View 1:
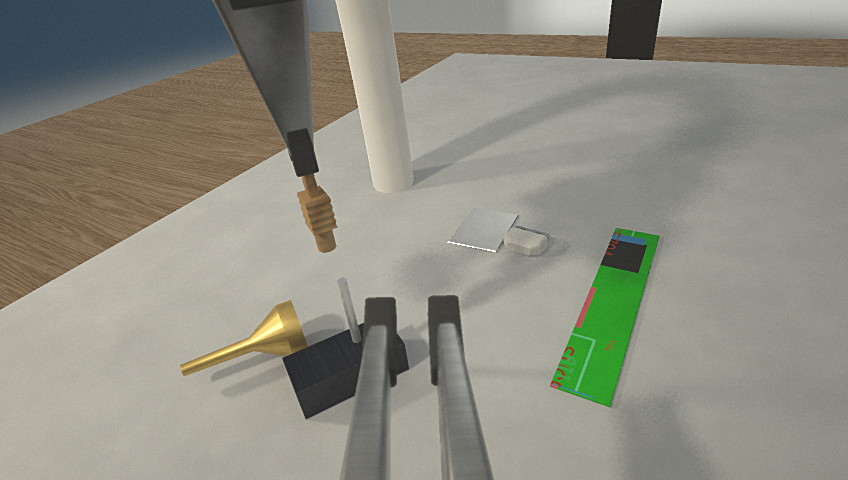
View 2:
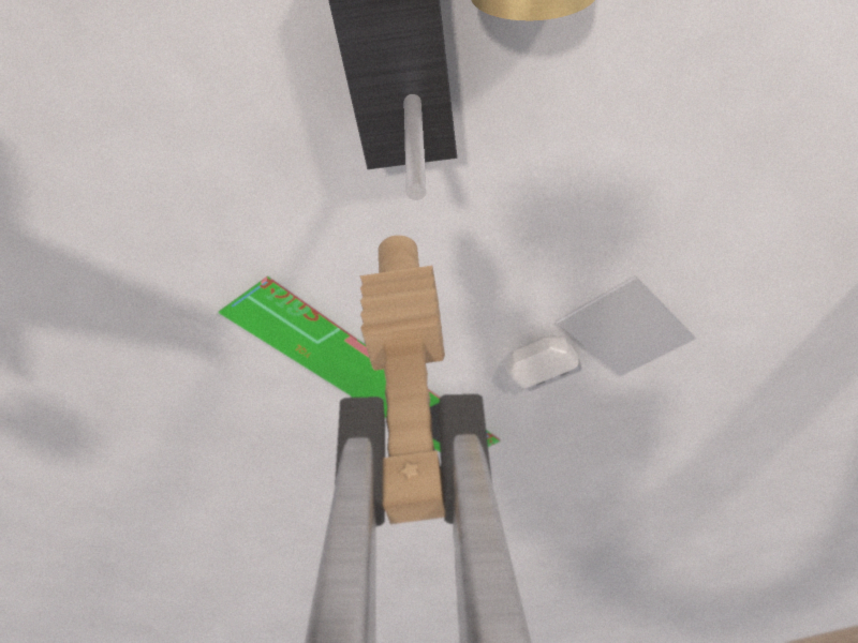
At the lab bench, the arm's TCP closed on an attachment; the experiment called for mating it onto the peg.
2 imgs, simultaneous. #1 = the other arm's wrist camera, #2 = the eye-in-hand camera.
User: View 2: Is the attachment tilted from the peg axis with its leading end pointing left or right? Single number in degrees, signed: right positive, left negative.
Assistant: -2
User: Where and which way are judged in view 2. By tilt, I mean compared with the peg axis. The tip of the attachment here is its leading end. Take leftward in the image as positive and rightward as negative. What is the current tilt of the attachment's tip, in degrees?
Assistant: 2°
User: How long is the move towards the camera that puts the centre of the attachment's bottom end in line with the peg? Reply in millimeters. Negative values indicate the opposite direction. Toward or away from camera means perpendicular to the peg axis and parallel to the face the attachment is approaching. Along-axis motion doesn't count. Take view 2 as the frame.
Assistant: -3.3
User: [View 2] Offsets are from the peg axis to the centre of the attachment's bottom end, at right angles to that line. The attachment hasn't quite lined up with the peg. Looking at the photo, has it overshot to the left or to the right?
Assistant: It has overshot to the left.
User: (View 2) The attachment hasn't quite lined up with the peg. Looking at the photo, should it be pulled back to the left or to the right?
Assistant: It should be pulled back to the right.
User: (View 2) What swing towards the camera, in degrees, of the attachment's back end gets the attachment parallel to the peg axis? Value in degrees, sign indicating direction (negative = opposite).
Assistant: 0
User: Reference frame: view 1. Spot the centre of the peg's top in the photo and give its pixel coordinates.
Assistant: (341, 280)
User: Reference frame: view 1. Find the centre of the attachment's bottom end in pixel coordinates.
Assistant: (327, 247)
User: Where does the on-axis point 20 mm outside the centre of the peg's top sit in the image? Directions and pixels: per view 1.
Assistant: (334, 251)
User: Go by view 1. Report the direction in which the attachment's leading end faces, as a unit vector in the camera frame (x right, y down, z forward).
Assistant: [0.12, 0.84, 0.53]
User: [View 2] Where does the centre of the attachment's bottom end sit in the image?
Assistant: (397, 249)
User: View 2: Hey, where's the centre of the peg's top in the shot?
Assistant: (416, 192)
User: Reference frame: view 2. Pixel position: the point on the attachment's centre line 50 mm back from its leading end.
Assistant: (409, 424)
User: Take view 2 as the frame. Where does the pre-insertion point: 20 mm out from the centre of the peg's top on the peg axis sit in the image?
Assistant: (418, 241)
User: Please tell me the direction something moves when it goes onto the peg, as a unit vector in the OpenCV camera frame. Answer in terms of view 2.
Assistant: [-0.04, -0.73, 0.68]
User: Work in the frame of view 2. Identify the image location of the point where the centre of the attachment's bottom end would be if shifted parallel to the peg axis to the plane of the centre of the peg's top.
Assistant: (397, 182)
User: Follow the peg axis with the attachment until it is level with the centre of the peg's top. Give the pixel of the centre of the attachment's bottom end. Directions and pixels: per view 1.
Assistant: (338, 287)
